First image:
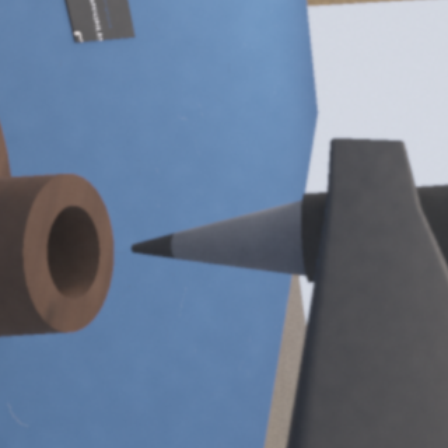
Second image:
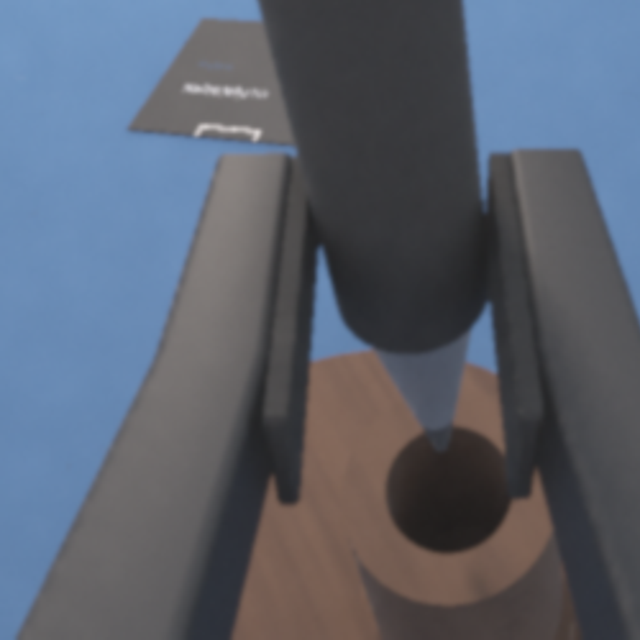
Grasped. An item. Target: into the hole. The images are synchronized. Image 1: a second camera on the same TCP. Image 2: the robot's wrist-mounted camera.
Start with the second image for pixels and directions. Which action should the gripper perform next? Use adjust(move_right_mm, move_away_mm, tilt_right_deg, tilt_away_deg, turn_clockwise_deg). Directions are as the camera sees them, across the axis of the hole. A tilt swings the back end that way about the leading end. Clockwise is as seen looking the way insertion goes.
adjust(0.0, 0.1, 0, 0, 0)
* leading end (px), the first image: [133, 248]
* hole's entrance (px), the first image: [75, 251]
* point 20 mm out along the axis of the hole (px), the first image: [176, 245]
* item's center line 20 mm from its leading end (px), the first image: [234, 242]
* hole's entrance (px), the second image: [448, 486]
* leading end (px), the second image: [441, 445]
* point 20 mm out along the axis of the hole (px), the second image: [435, 409]
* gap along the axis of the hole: 11.4 mm
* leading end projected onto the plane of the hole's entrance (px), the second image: [448, 487]
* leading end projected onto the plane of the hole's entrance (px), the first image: [75, 252]
